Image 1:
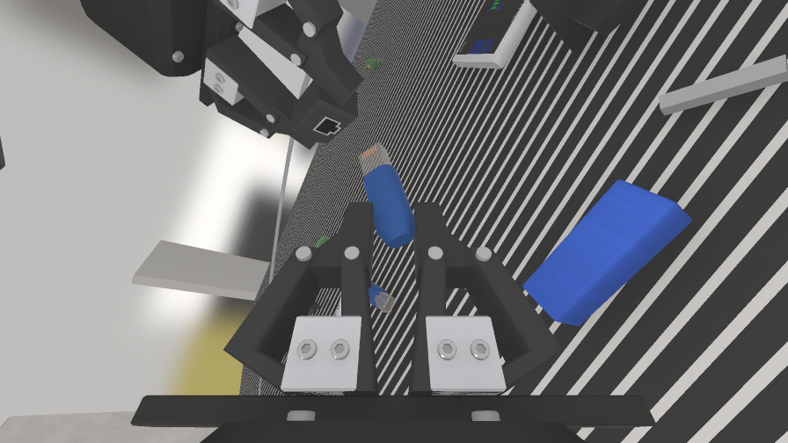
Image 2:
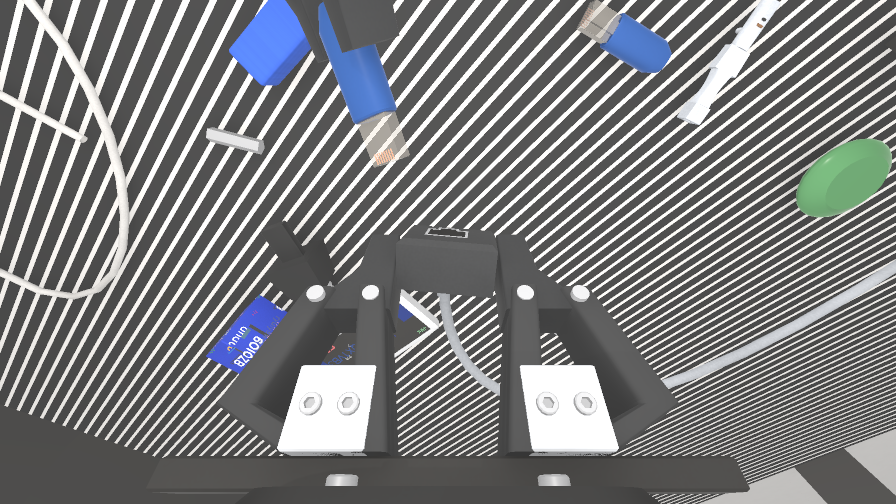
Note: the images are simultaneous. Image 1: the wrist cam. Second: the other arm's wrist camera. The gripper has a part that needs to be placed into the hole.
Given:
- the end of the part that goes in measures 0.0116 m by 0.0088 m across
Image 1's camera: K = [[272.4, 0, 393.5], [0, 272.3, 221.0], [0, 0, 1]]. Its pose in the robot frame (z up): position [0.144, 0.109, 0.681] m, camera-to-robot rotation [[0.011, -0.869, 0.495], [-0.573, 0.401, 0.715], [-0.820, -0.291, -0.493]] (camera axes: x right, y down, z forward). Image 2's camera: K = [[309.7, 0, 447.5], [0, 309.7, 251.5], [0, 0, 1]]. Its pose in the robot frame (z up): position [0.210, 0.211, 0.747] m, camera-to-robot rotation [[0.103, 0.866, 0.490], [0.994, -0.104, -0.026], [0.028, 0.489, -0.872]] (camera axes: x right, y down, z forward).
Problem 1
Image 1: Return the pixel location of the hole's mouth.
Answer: (326, 126)
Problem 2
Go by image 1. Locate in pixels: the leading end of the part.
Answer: (372, 152)
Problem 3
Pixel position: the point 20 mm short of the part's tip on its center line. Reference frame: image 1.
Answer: (382, 184)
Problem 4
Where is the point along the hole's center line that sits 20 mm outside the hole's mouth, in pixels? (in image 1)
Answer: (326, 162)
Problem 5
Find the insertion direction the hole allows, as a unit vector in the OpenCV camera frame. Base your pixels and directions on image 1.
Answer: [-0.06, -0.96, 0.26]
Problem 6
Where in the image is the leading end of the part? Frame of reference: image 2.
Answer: (392, 161)
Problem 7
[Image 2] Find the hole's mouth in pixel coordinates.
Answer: (447, 232)
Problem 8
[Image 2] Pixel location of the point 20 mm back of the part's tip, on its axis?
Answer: (370, 101)
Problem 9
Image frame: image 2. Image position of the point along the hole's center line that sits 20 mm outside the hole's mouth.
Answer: (451, 170)
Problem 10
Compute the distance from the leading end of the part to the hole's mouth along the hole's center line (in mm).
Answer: 20.9
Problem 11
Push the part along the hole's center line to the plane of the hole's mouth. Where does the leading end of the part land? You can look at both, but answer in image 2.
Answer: (391, 220)
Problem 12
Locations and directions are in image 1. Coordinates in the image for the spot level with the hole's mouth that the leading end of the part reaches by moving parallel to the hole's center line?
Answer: (370, 113)
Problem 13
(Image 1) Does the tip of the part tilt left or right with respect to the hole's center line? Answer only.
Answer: Left
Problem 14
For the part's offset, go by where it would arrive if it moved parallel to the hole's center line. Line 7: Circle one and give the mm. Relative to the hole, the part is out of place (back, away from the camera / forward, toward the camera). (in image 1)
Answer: Forward, toward the camera, 11.8 mm
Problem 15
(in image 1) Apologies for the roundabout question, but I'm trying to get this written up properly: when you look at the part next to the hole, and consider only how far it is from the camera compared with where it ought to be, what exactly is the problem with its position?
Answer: It's too close to the camera
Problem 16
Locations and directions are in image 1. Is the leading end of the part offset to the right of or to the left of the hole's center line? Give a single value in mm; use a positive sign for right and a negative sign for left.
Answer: +21.7
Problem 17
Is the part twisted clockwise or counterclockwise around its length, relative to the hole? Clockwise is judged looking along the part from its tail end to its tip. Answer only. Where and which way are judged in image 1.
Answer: Clockwise
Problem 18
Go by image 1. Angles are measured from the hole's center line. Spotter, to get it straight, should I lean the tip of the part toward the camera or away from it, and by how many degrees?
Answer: Toward the camera, 19°
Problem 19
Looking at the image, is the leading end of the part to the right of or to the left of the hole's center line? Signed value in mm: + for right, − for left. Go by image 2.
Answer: -19.3
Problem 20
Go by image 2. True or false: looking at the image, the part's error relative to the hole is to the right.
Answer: False
